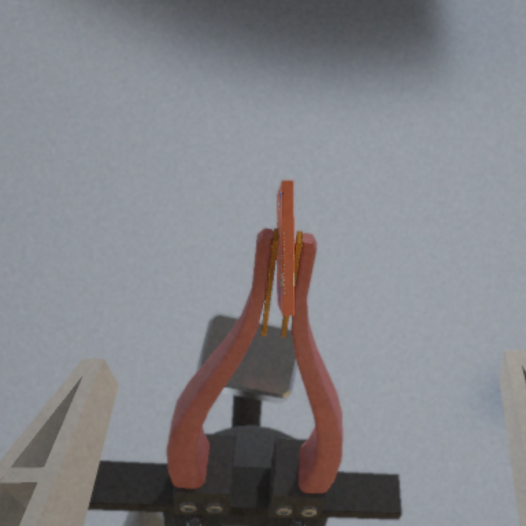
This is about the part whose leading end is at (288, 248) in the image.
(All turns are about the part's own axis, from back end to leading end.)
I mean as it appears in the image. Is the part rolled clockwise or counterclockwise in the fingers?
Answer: counterclockwise

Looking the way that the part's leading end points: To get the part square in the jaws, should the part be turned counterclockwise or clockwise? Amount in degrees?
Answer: counterclockwise, 6°

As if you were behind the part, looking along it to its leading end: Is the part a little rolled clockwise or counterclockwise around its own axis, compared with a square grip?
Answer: clockwise
